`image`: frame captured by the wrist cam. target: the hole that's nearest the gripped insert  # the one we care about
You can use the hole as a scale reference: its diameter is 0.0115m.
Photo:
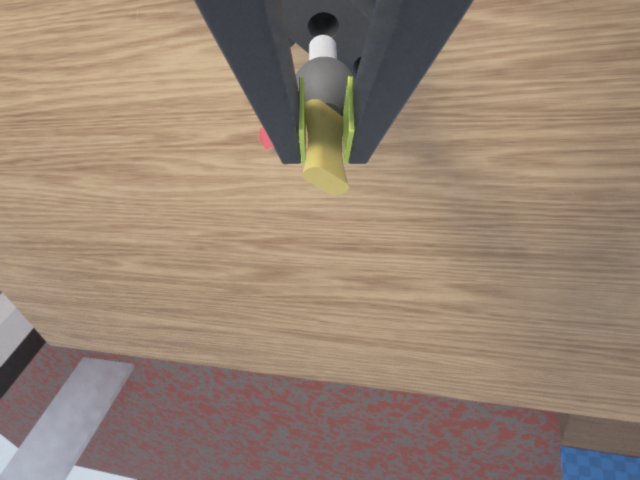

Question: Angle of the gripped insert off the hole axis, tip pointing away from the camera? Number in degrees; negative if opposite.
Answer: 0
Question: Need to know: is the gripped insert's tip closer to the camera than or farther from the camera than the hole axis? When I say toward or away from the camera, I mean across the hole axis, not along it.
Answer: farther
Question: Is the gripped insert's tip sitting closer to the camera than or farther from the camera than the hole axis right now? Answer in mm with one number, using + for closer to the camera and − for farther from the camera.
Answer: -3.3
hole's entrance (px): (323, 26)
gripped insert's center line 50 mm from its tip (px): (325, 151)
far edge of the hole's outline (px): (323, 39)
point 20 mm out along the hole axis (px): (324, 63)
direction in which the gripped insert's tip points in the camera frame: [-0.01, -0.87, 0.49]
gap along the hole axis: 6.7 mm
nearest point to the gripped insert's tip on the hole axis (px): (323, 38)
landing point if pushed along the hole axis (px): (322, 34)
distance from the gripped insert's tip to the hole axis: 3.4 mm
